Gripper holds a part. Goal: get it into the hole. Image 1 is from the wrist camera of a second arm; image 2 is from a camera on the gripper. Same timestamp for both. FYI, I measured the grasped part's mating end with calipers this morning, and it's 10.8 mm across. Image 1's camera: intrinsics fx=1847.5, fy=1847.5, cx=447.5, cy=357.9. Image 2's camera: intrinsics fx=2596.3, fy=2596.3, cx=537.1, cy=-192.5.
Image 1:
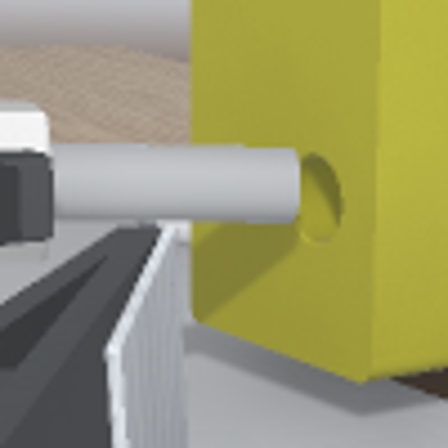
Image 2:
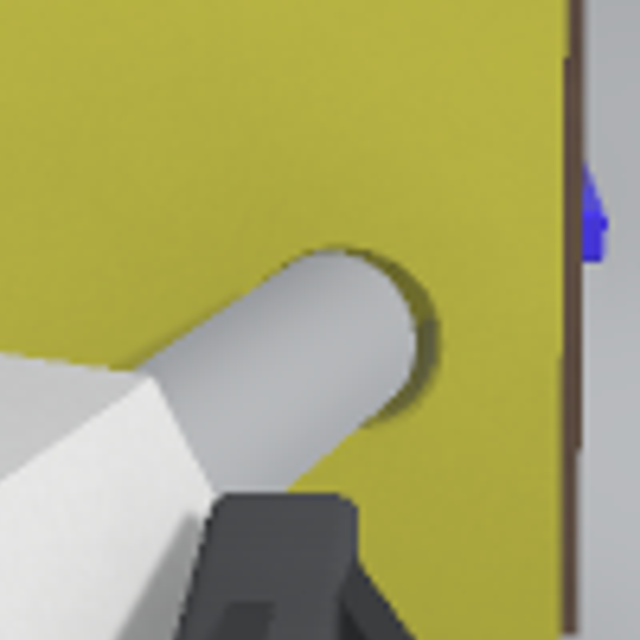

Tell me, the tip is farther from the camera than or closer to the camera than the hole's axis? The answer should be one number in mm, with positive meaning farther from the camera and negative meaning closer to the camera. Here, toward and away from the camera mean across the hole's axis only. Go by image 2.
-2.4

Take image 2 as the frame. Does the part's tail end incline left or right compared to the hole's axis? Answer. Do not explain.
left

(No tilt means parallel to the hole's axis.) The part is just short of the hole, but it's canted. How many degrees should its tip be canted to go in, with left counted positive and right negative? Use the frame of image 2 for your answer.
+20°
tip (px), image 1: (290, 185)
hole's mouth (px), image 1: (314, 199)
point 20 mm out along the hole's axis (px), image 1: (197, 211)
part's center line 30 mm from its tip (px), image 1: (80, 182)
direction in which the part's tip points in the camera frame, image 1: [0.94, -0.02, 0.34]
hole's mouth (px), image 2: (340, 344)
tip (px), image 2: (337, 333)
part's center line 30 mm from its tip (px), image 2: (108, 508)
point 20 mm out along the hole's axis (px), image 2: (315, 472)
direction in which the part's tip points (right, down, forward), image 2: [0.34, -0.12, 0.93]
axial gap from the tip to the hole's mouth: 4.3 mm
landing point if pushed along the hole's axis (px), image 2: (342, 309)
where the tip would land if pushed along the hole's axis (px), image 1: (315, 183)

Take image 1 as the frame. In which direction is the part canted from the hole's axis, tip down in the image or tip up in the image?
down

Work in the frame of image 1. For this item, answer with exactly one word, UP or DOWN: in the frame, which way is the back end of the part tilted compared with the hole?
UP
